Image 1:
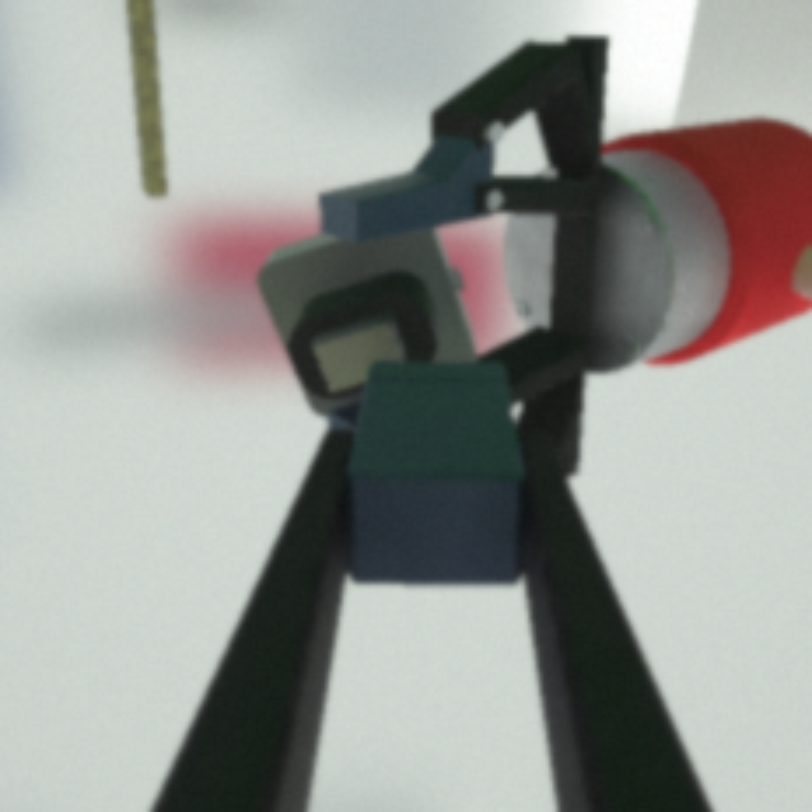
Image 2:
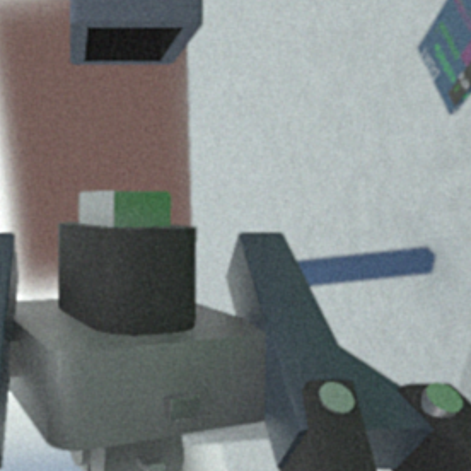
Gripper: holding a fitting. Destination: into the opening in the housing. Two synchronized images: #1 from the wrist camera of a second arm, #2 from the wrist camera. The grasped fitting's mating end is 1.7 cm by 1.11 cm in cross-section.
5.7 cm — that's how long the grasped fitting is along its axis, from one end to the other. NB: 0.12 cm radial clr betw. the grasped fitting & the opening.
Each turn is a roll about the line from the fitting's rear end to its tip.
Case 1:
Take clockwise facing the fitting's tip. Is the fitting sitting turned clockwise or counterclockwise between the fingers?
counterclockwise

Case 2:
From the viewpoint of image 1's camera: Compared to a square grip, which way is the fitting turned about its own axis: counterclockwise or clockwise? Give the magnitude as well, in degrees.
19 degrees counterclockwise
